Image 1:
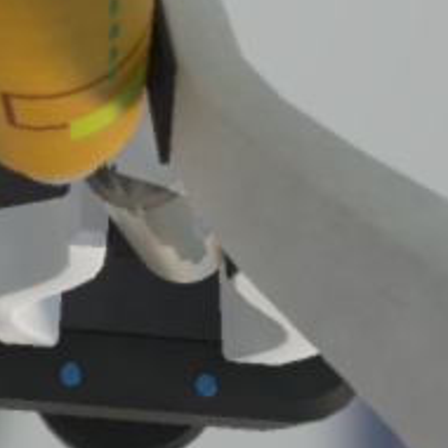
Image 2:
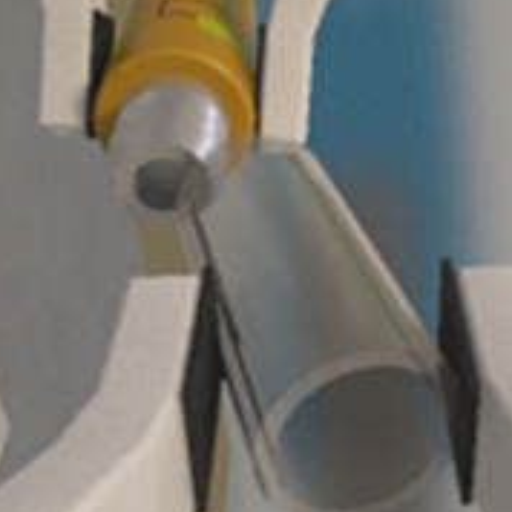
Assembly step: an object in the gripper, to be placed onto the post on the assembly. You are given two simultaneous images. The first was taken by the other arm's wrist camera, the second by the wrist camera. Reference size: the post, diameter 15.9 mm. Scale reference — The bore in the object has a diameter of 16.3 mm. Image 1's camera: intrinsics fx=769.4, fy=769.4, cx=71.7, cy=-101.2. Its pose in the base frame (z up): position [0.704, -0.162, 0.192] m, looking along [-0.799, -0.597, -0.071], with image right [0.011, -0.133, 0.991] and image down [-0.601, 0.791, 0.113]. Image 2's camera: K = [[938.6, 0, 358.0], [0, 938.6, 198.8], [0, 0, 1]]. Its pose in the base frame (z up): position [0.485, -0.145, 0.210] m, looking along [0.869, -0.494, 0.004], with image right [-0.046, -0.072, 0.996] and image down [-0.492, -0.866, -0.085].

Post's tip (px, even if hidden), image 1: (60, 139)
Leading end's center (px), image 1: (138, 141)
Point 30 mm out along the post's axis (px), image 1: (68, 199)
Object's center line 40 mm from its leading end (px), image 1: (177, 219)
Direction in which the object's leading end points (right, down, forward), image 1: [-0.25, -0.61, -0.75]
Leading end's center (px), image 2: (253, 203)
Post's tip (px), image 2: (163, 185)
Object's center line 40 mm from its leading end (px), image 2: (345, 401)
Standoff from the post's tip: 3.5 mm
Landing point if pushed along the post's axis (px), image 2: (253, 190)
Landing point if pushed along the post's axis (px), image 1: (139, 133)
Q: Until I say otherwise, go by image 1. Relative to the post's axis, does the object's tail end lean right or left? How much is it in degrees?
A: Right, 12°
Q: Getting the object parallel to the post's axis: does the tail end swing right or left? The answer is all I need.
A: Left
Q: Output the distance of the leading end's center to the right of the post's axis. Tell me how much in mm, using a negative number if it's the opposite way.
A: 11.6
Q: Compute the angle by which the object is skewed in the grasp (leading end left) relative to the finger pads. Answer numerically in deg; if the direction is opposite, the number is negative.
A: 15
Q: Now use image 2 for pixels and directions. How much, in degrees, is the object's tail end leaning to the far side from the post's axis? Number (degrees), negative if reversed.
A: -3
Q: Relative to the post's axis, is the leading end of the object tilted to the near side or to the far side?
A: Far side
